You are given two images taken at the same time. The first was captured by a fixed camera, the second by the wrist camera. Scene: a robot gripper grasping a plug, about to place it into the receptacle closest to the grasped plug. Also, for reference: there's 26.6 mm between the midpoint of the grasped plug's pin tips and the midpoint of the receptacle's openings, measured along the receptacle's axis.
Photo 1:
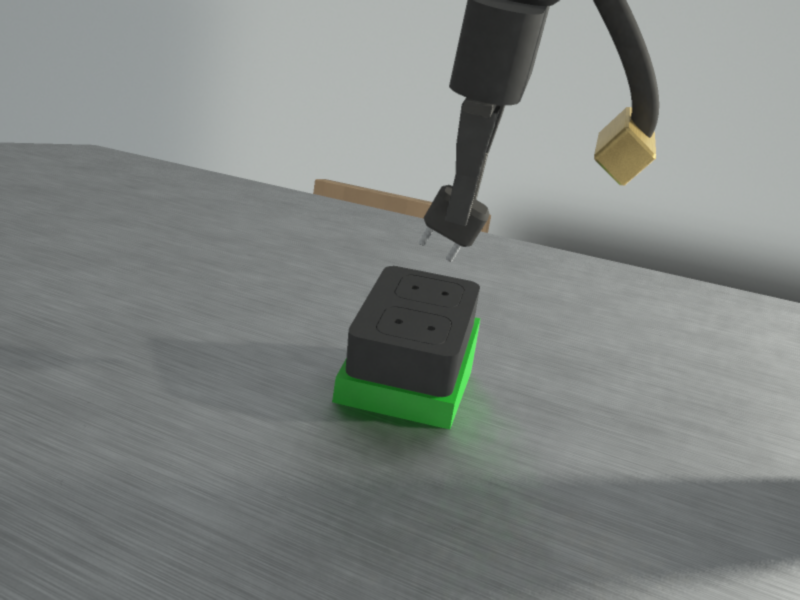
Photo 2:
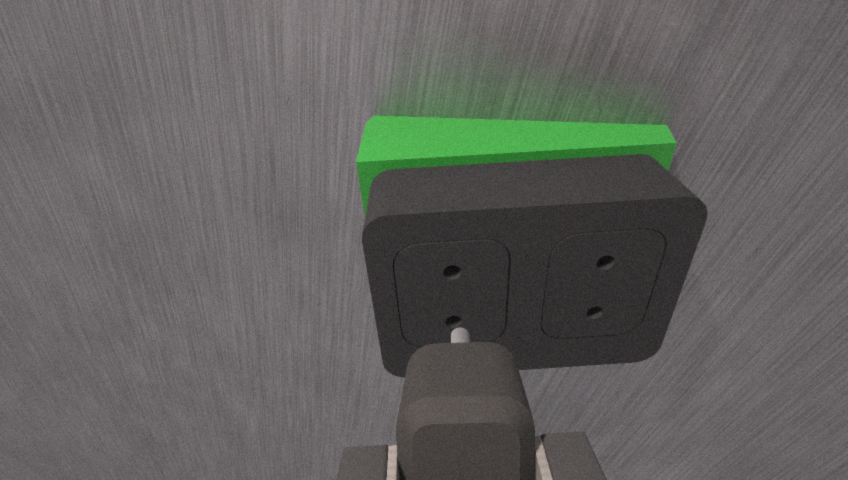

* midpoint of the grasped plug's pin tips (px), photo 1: (434, 252)
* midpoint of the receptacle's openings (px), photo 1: (429, 290)
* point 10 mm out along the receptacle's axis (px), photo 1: (431, 276)
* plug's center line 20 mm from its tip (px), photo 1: (451, 225)
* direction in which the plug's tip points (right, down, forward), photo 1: [-0.45, 0.76, 0.47]
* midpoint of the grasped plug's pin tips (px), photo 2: (461, 371)
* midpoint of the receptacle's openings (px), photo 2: (453, 298)
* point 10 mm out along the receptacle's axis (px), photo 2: (455, 322)
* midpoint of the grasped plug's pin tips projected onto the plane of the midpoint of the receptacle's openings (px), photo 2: (453, 298)
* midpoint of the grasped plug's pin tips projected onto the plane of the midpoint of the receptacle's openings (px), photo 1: (429, 290)
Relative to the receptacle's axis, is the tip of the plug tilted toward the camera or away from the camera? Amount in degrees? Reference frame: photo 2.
away, 21.2°
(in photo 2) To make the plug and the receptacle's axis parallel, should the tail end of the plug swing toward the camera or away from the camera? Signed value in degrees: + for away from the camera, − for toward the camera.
21.2
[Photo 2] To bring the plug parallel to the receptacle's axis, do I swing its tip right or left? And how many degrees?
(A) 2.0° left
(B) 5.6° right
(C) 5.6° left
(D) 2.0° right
A
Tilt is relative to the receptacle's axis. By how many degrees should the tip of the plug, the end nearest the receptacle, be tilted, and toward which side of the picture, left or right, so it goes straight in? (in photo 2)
2.0° to the left
